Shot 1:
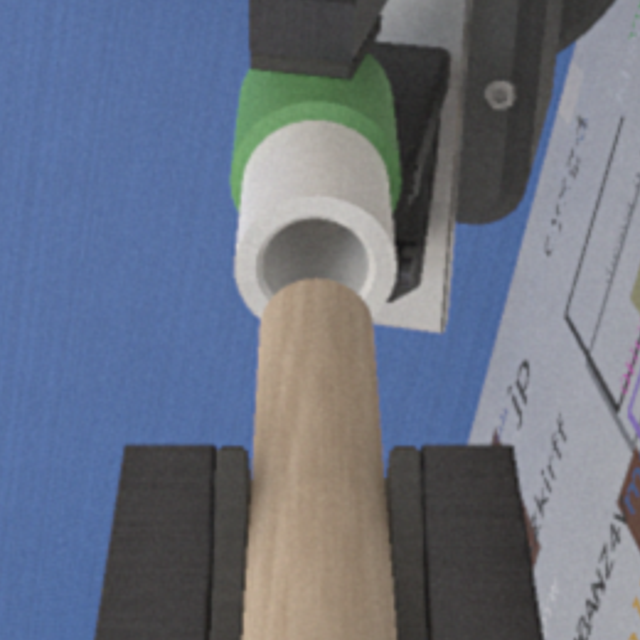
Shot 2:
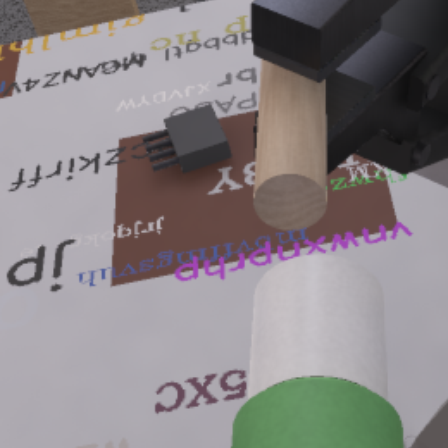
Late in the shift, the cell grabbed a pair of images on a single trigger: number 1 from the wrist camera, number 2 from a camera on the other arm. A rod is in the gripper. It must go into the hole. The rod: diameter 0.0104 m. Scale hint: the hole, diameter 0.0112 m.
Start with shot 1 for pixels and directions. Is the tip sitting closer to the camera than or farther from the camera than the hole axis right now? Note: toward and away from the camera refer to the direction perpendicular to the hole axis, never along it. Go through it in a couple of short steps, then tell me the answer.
Shot 1: tip at [316, 328], hole at [315, 269]
Shot 2: tip at [290, 202], hole at [319, 301]
Let g be the gap along the axis, d the offset away from shot 1's camera, and s the offset to the right in shot 1
s ≈ 0.1 mm
In shot 1 it looks 5.4 mm out along the axis: 0.48 g + 0.88 d = 5.4
In shot 2 it looks 13.7 mm out along the axis: 0.72 g - 0.01 d - 0.69 s = 13.7
Solving: g = 19.1 mm, d = -4.3 mm
Answer: Closer
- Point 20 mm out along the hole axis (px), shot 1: [315, 373]
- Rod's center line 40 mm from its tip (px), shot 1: [319, 625]
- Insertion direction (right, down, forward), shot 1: [0.01, -0.54, 0.84]
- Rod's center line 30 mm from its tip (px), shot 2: [293, 77]
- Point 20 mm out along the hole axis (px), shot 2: [320, 198]
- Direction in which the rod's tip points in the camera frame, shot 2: [0.00, 0.78, -0.63]
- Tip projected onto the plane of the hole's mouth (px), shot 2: [286, 301]
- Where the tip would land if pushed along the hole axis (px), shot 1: [316, 232]
